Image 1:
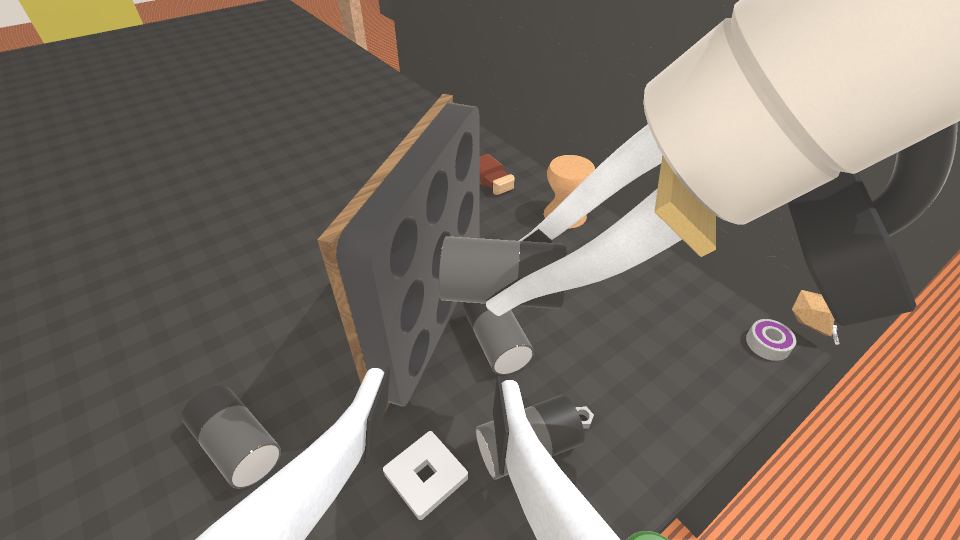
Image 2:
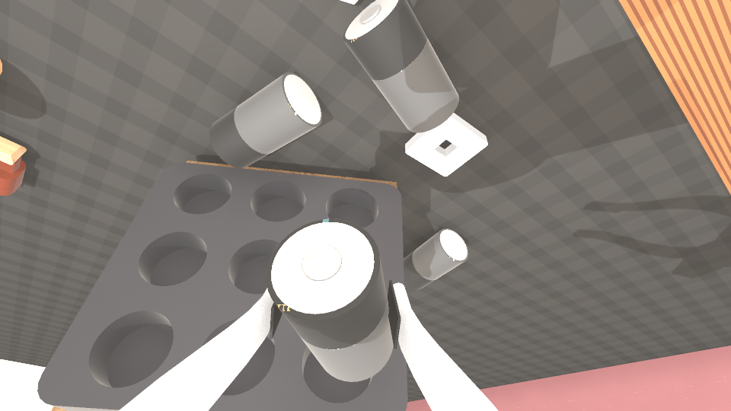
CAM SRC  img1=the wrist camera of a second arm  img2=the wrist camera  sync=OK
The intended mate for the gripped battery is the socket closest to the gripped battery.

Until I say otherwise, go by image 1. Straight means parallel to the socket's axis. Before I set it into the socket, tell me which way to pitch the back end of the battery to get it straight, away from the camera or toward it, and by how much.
Toward the camera by 9°
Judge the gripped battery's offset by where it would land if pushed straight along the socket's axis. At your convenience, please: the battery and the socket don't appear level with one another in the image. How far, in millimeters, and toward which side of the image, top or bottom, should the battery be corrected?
Toward the top, 5.8 mm
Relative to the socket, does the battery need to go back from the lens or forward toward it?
Back from the lens, 1.5 mm.
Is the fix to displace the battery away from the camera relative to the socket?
Yes
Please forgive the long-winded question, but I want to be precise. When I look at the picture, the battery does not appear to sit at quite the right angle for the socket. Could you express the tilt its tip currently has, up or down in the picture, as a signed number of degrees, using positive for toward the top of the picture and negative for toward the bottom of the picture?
-9°
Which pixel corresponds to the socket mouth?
(404, 247)
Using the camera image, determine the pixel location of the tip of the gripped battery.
(443, 268)
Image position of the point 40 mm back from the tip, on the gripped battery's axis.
(521, 273)
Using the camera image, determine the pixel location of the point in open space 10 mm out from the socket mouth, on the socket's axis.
(421, 251)
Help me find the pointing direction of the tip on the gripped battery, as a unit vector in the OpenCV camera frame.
[-1.00, -0.07, 0.06]
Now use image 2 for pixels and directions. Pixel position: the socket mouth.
(338, 362)
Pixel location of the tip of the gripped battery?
(354, 339)
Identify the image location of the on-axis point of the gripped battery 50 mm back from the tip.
(330, 281)
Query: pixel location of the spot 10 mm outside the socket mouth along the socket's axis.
(339, 355)
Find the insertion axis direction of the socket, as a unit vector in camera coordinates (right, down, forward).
[-0.10, 0.63, 0.77]
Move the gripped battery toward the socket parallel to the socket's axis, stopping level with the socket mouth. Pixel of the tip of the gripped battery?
(350, 356)
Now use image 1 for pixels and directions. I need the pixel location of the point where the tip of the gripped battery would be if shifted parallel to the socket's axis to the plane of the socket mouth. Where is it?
(400, 258)
